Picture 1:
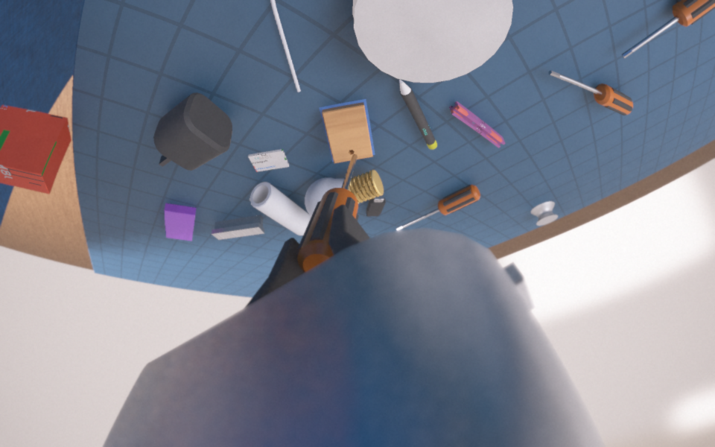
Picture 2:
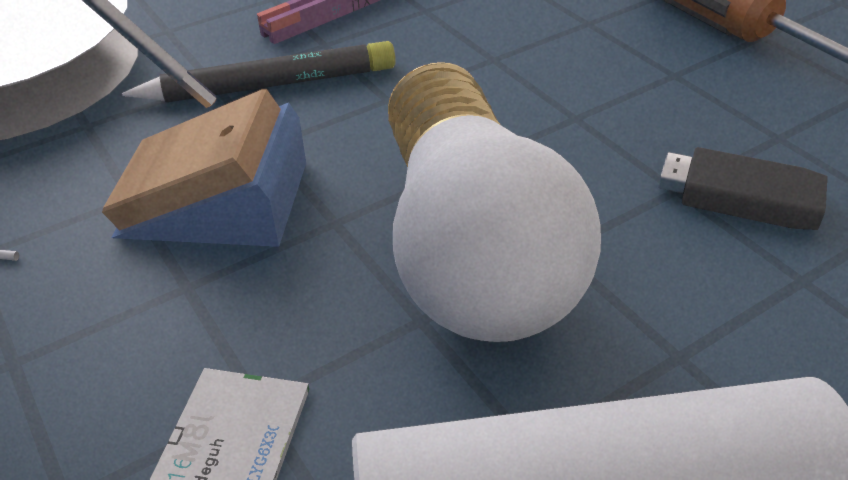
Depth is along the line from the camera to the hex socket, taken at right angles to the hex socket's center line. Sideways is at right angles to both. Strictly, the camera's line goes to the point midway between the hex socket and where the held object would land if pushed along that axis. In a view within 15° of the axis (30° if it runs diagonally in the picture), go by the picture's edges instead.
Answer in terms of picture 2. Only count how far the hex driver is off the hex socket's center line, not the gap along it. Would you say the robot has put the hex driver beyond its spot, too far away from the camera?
Yes
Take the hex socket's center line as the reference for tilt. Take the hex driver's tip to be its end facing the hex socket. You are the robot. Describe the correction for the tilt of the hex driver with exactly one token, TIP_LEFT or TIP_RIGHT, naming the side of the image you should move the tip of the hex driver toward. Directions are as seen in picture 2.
TIP_LEFT
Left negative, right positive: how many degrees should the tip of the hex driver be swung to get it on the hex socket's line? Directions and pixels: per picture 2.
-11°
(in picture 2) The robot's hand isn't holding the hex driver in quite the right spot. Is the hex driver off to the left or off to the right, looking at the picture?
It's off to the right.
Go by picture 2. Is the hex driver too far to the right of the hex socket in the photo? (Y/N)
Y
